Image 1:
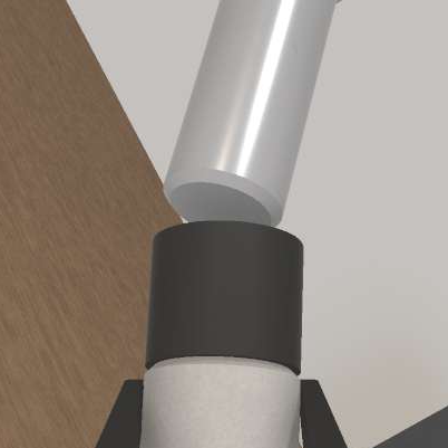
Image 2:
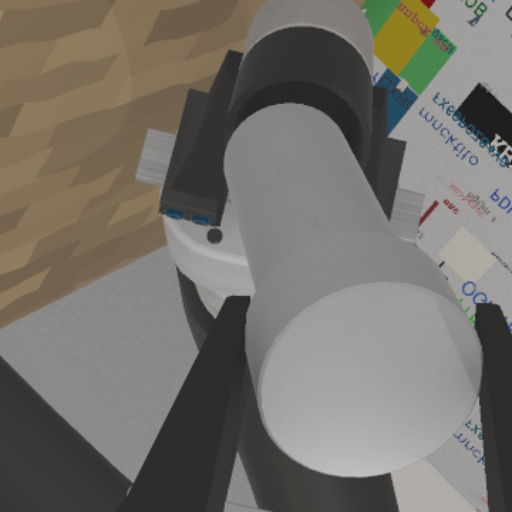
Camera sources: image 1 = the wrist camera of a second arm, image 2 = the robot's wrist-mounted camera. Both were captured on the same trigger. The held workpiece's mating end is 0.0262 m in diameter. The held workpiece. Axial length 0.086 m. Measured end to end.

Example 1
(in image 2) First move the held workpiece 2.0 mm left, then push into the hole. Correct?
Not yet. That move goes the wrong way. Swing the held workpiece's rear end 12.0° left and 7.1° to the far side, pivoting on its leading end. Shift the held workpiece 2.0 mm right. Then push it straight in.

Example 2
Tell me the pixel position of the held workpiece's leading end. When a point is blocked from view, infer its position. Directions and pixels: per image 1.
(220, 211)

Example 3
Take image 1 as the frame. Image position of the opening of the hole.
(228, 246)

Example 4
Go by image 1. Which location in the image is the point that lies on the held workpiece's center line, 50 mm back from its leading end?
(272, 23)

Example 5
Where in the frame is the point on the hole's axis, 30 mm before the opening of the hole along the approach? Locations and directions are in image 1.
(233, 114)

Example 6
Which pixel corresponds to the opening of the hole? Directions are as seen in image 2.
(297, 142)

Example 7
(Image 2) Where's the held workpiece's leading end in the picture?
(285, 158)

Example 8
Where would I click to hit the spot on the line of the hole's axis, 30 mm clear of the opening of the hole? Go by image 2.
(287, 213)

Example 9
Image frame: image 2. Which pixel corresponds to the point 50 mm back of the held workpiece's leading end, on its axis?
(328, 270)

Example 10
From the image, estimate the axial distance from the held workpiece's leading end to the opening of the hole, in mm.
7.6 mm

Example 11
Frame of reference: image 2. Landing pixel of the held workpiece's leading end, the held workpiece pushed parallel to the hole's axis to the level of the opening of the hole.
(288, 142)

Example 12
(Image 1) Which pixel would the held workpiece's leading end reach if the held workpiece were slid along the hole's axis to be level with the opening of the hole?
(218, 245)

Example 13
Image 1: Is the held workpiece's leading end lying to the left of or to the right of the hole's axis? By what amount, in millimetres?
Left, 2.0 mm

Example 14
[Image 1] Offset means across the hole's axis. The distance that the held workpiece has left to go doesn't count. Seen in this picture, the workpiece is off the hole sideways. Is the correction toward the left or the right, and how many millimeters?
Toward the right, 2.0 mm
